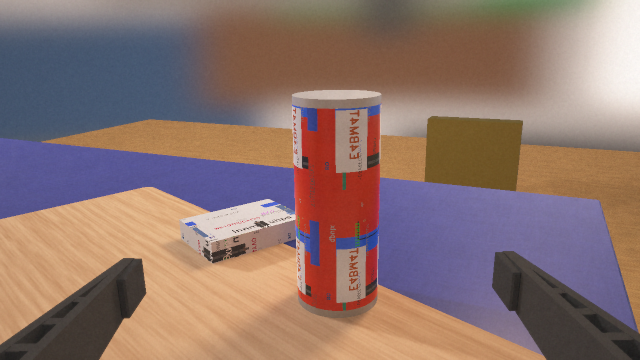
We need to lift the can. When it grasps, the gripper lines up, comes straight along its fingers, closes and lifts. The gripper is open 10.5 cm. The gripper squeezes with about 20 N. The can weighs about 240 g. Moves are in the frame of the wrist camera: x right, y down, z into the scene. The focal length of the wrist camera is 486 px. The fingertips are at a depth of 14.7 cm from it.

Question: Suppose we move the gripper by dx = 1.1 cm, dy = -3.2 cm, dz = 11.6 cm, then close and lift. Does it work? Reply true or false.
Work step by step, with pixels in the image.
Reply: Open fingertips: (242, 173) and (436, 170)
Their height above the table: 9.6 cm
Way in: clear.
Between the pads: nothing. They close 1.1 cm short of it.
Answer: false

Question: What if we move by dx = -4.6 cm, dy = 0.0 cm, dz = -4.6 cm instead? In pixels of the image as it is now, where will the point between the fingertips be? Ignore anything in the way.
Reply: (98, 314)

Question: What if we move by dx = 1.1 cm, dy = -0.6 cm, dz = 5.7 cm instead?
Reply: (346, 233)
